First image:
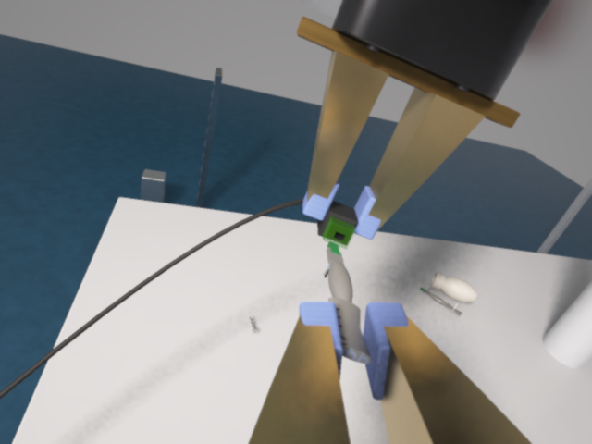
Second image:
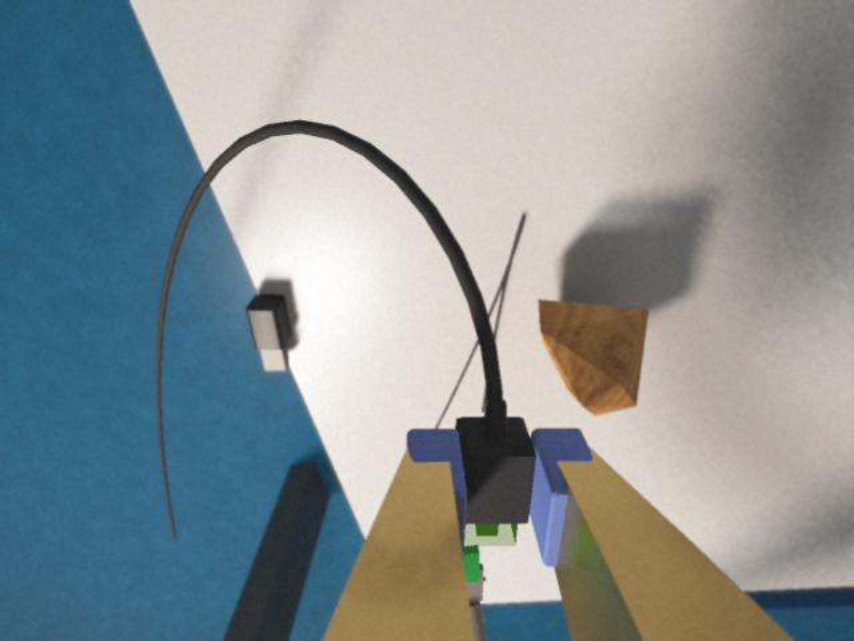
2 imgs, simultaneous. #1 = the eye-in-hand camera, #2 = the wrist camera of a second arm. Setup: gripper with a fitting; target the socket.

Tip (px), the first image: (332, 245)
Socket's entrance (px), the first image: (339, 236)
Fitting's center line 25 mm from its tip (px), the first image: (339, 281)
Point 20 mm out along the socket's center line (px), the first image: (343, 260)
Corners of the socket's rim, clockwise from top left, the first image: (336, 231), (345, 235), (342, 241), (333, 237)
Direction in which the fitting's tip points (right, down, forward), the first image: [-0.01, -0.41, 0.91]
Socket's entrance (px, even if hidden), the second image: (486, 530)
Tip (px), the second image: (470, 549)
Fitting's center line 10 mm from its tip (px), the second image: (469, 584)
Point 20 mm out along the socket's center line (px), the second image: (480, 601)
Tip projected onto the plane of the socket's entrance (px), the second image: (471, 524)
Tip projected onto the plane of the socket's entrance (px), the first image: (331, 237)

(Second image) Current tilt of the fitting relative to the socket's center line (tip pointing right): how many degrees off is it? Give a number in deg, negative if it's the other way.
-2

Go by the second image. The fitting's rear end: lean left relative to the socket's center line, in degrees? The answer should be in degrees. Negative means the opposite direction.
-2

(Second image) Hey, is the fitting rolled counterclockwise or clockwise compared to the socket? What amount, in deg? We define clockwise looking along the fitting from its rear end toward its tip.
Clockwise, 4°

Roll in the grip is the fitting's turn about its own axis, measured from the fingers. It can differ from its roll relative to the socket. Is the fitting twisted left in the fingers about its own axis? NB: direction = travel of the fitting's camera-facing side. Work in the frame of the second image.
No

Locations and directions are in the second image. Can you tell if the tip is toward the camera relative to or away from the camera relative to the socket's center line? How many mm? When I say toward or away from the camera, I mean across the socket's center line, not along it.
Away, 1.2 mm

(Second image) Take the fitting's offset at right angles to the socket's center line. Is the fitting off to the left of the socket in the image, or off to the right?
It's off to the left.

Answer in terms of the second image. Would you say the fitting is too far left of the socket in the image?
Yes

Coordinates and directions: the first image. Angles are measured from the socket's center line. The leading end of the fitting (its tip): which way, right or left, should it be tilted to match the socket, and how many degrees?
Right, 2°

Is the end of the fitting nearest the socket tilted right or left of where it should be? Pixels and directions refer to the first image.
left

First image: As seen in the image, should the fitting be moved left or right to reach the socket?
Right

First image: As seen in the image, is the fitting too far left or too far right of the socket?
Too far left
